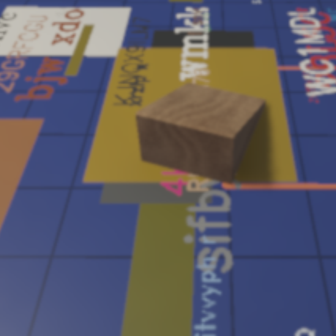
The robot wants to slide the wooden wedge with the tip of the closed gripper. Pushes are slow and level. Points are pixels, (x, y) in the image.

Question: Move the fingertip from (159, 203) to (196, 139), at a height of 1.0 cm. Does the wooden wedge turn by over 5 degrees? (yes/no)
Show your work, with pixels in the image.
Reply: In the image, it goes mostly up.
The center of mass is at (201, 125).
The push's line passes through the center of mass.
Pushing up, through the center of mass, slides it with almost no turn.
Answer: no
